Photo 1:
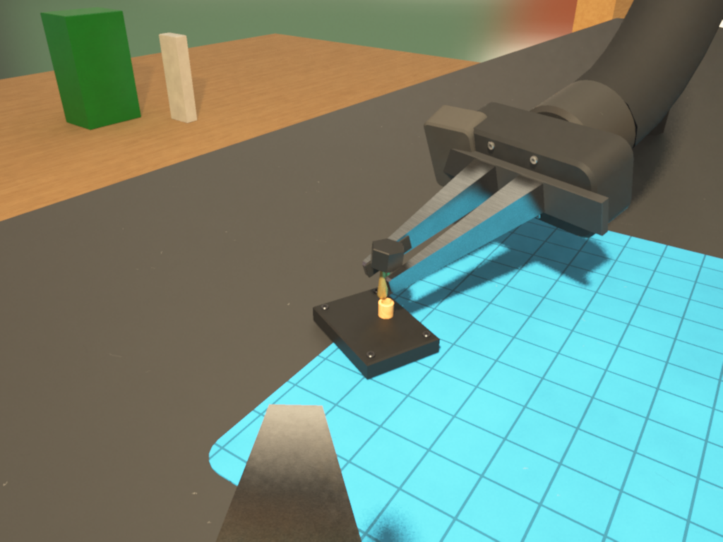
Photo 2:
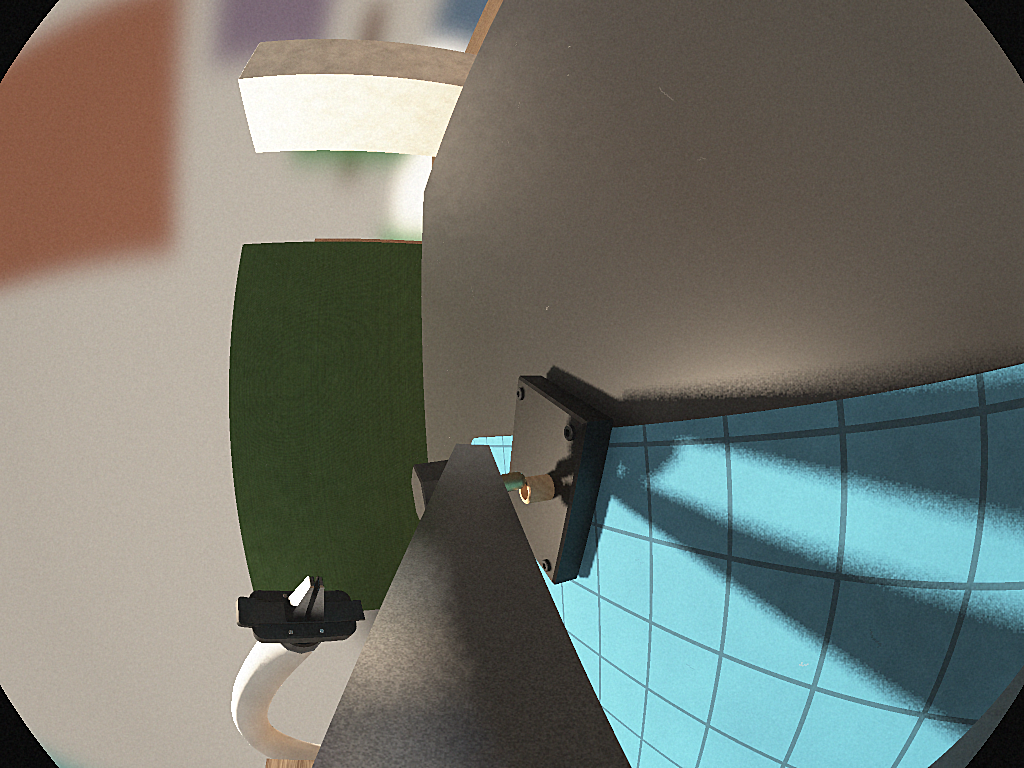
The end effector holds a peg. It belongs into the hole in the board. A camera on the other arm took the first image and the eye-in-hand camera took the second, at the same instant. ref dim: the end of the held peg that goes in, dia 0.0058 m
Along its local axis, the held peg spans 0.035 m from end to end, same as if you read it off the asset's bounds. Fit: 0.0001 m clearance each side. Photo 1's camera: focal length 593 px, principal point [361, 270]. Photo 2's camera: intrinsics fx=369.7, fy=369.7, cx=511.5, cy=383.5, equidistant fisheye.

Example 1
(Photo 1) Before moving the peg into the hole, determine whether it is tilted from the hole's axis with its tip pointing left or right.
left
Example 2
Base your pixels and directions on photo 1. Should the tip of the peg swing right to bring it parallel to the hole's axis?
yes
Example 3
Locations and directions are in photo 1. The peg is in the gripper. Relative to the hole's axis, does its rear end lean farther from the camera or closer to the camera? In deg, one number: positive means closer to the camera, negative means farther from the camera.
-1
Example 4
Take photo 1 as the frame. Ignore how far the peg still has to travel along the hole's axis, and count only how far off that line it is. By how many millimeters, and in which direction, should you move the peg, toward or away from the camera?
3.5 mm toward the camera
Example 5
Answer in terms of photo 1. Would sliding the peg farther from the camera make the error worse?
Yes
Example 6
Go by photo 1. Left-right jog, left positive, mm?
-2.6 mm
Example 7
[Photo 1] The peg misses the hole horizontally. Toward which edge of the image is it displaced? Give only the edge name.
left
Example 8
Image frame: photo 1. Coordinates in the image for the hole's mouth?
[386, 301]
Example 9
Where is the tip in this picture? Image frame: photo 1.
[381, 298]
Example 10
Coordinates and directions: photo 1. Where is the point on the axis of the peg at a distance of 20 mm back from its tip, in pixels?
[385, 268]
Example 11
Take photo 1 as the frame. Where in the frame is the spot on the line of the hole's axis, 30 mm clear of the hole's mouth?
[387, 256]
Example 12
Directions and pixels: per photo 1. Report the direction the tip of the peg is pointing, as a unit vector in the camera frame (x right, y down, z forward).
[-0.09, 0.87, 0.49]
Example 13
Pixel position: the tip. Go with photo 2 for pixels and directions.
[524, 479]
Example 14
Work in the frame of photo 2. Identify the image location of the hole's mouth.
[524, 490]
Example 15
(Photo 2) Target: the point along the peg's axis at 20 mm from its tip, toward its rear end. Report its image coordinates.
[465, 490]
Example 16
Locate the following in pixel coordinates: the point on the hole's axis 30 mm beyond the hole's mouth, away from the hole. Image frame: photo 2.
[432, 502]
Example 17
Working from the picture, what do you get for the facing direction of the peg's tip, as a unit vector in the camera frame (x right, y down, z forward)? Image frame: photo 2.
[0.90, -0.07, 0.44]
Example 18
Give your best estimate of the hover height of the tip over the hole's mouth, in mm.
0.2
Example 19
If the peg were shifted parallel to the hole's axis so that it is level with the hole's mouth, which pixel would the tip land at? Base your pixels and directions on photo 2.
[525, 479]
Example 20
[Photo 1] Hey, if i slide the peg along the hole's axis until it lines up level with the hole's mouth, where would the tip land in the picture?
[381, 298]
